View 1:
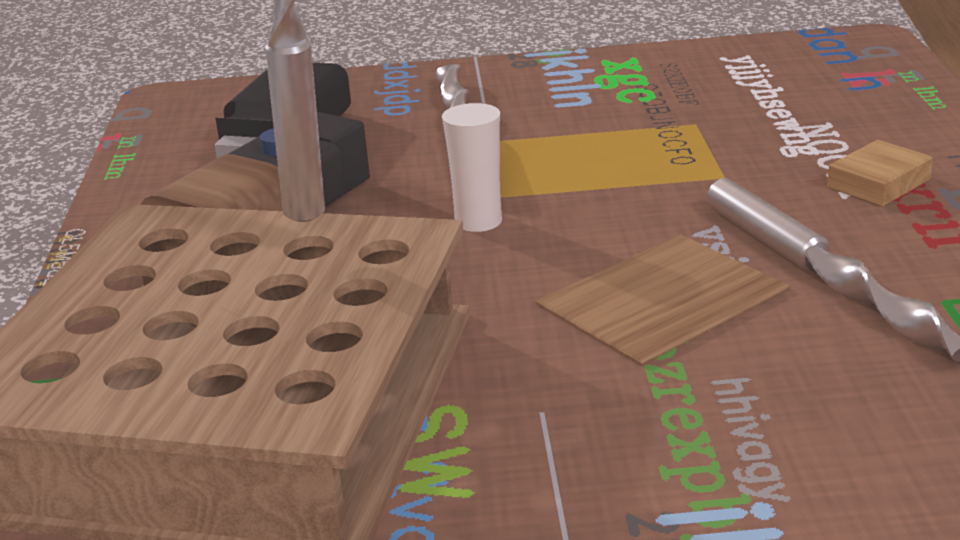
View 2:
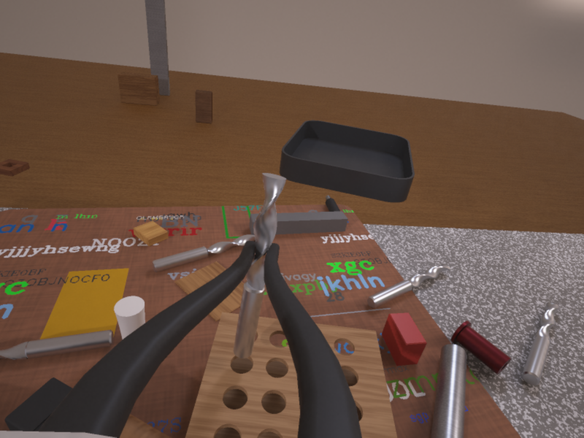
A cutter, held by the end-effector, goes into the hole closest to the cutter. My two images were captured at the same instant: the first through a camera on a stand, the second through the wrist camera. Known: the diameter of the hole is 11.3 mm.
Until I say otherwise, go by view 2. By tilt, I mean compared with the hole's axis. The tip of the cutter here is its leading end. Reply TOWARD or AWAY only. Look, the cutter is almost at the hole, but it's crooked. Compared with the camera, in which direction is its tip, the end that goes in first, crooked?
TOWARD

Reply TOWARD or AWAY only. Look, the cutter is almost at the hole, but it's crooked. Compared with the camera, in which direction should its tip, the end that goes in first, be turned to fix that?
AWAY

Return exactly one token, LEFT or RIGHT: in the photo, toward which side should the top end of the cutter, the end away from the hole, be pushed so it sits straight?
LEFT

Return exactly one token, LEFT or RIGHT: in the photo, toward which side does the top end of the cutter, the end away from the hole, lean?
RIGHT
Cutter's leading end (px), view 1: [304, 213]
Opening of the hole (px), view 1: [308, 247]
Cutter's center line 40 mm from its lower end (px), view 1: [288, 44]
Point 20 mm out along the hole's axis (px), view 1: [296, 165]
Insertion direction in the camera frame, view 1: [0.06, 0.87, 0.49]
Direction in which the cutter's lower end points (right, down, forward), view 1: [0.01, 0.83, 0.56]
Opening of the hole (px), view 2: [241, 363]
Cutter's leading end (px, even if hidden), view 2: [242, 351]
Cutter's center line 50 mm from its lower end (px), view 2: [257, 267]
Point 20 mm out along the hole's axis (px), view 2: [243, 335]
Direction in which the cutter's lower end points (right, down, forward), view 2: [-0.19, 0.87, 0.45]
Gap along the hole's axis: 8.6 mm
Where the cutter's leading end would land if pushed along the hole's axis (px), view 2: [241, 363]
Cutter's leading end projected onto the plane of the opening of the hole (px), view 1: [309, 247]
